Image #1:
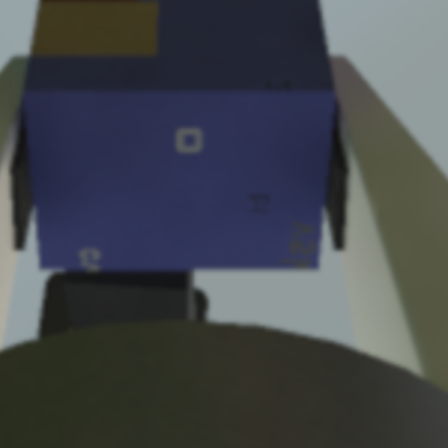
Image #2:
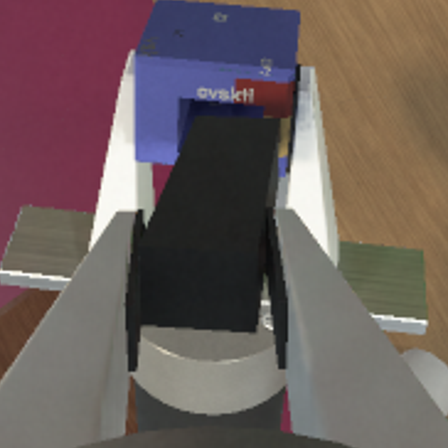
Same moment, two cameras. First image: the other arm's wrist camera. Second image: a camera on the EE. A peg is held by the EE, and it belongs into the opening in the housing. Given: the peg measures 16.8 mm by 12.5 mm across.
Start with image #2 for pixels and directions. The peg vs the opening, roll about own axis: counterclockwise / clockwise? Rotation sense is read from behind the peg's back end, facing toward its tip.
counterclockwise
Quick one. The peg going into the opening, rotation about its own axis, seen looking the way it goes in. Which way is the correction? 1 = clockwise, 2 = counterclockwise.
1
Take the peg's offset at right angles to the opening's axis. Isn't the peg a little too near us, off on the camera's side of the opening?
Yes
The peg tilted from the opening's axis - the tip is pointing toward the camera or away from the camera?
away
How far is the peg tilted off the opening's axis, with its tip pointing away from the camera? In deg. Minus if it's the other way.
13
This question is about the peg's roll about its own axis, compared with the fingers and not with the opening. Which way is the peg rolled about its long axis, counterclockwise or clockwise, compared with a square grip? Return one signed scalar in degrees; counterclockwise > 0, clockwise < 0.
-1
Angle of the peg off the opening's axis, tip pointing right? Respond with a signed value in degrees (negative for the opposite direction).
2
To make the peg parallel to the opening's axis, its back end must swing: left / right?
right
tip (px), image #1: (129, 243)
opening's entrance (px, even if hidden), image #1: (163, 205)
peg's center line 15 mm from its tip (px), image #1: (134, 292)
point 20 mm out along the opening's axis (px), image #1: (164, 306)
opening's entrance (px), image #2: (219, 129)
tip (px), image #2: (237, 146)
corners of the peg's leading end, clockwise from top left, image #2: (196, 115), (280, 118), (279, 177), (196, 174)
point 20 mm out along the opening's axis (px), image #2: (208, 184)
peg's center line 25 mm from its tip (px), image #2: (224, 195)
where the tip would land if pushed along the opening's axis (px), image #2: (243, 116)
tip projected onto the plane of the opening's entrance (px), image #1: (127, 183)
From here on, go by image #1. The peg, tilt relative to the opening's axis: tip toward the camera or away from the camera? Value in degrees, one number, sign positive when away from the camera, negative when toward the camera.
-13
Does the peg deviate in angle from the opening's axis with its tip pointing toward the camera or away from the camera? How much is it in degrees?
13° toward
